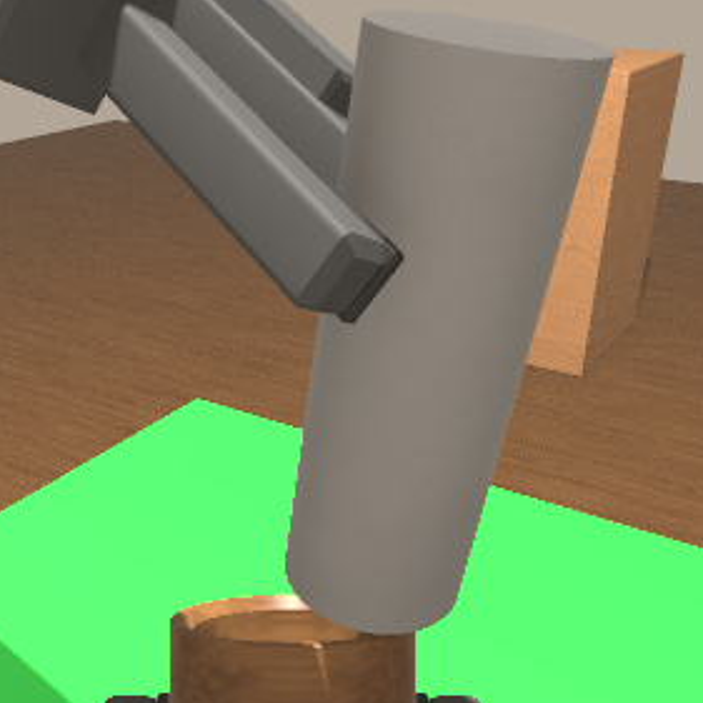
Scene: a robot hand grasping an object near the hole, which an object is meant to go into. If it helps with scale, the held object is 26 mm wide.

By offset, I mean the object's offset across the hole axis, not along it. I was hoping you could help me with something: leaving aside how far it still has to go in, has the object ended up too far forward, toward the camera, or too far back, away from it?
forward

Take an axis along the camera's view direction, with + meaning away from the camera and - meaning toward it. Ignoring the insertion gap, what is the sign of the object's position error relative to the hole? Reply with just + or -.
-

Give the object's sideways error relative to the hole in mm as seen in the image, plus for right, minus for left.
+12 mm

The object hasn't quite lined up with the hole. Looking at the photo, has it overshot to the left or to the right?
It has overshot to the right.

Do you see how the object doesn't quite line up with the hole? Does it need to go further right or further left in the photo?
It needs to go further left.

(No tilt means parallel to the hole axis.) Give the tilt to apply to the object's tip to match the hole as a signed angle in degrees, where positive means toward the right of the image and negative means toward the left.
+8°

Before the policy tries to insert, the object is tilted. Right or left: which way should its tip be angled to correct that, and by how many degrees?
Right, 8 degrees

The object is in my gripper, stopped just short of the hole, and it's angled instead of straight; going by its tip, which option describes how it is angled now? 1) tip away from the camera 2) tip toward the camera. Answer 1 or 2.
1

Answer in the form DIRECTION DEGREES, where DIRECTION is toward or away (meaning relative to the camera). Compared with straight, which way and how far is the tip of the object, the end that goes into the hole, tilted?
away 31

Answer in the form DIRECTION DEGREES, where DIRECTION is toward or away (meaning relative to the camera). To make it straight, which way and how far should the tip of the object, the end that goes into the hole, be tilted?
toward 31
